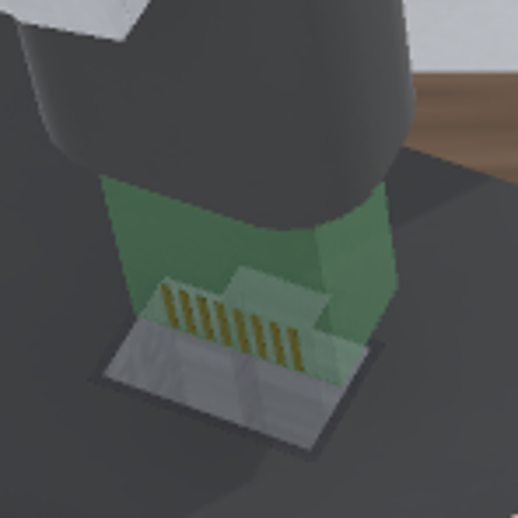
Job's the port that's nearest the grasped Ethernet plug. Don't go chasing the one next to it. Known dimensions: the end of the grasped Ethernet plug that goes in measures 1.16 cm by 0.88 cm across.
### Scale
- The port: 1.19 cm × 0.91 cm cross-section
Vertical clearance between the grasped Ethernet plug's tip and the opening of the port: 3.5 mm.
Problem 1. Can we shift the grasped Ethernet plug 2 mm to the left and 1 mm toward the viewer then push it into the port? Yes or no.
No. Swing the grasped Ethernet plug's tail end 2° away from the viewer, pivoting on its tip. Then make that move, and push it straight in.
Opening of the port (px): (236, 362)
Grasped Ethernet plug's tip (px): (266, 303)
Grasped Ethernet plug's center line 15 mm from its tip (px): (229, 111)
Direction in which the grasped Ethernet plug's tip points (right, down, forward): [0.08, 0.42, 0.90]
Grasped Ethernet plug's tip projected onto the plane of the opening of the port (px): (273, 345)
